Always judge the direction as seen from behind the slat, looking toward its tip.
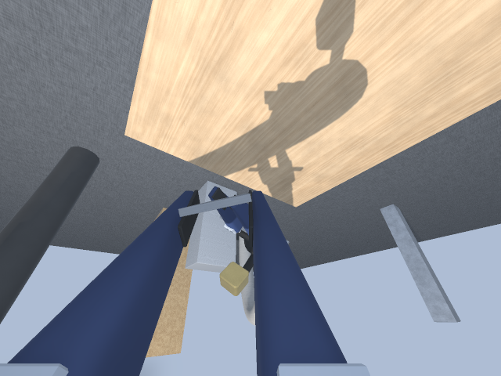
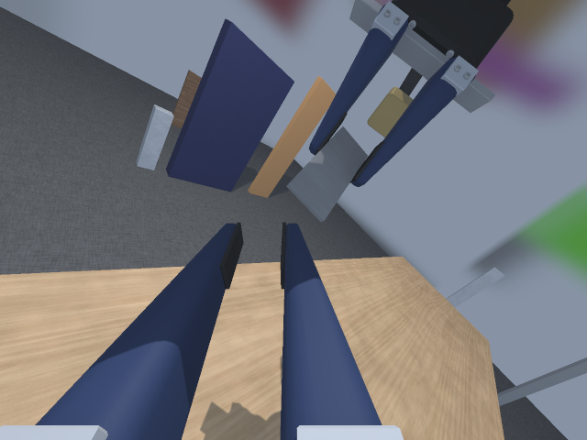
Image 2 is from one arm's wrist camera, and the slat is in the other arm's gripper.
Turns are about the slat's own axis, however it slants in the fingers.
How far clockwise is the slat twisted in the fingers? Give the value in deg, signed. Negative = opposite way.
-12
